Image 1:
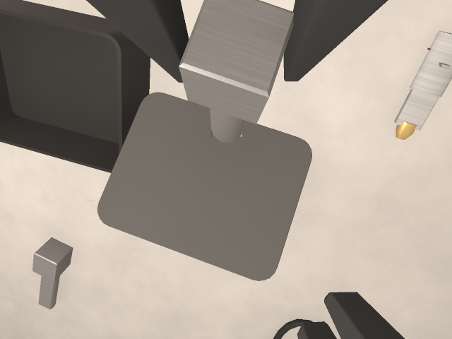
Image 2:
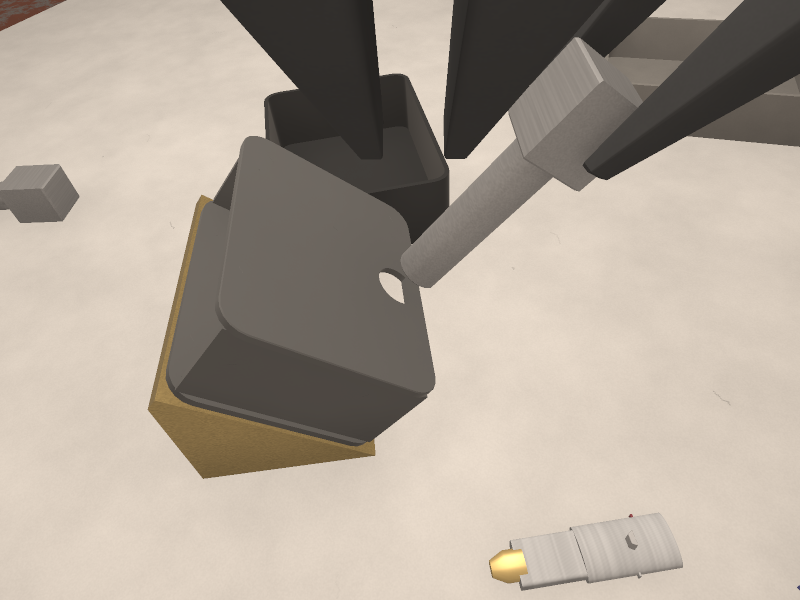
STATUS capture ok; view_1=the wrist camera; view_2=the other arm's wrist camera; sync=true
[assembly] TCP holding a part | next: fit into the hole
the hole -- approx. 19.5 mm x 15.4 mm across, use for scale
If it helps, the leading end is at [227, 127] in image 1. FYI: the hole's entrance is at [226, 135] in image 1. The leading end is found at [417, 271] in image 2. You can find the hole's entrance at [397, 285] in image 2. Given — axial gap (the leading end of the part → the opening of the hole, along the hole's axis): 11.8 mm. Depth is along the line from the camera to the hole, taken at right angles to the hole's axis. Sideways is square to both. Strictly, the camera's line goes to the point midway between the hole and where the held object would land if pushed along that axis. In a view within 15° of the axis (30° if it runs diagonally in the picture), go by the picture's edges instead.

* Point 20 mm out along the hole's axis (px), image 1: [225, 125]
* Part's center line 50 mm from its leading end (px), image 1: [231, 99]
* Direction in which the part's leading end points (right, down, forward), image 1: [-0.04, 0.12, 0.99]
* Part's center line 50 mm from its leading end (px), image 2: [497, 194]
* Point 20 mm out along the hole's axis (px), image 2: [425, 256]
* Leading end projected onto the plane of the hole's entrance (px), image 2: [400, 287]
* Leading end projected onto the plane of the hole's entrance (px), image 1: [227, 133]
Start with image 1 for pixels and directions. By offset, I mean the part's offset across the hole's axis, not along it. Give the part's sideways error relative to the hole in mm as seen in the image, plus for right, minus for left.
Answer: +1.1 mm
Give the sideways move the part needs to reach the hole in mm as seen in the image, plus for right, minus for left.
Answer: -1.1 mm
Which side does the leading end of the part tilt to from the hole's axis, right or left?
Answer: Left
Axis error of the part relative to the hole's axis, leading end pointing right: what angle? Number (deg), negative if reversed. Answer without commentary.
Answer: -3
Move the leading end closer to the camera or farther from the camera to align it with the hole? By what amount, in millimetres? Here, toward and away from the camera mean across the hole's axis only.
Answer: Closer, 1.5 mm
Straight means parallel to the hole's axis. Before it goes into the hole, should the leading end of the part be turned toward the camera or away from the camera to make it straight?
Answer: toward
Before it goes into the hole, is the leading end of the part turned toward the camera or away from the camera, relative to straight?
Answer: away
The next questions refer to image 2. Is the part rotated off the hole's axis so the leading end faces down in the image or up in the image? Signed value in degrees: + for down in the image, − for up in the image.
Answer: -1
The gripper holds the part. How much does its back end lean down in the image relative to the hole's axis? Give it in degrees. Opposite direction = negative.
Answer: 1
